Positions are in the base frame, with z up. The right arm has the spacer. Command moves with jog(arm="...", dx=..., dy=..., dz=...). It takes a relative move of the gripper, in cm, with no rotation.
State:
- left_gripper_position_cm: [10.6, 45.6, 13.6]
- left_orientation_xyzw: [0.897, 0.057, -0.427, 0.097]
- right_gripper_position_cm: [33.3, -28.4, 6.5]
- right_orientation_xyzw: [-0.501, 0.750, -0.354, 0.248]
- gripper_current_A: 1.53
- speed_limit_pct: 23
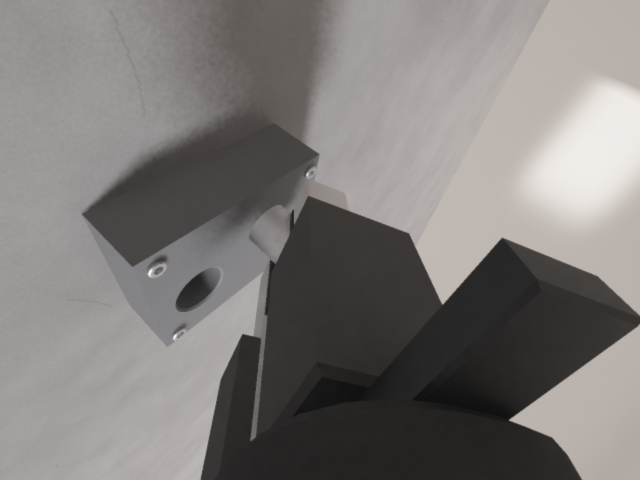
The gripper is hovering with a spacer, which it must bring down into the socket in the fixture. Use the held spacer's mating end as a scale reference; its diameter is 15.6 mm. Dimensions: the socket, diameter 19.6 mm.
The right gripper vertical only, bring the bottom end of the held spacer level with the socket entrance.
jog(arm="right", dx=0.0, dy=0.0, dz=-1.0)
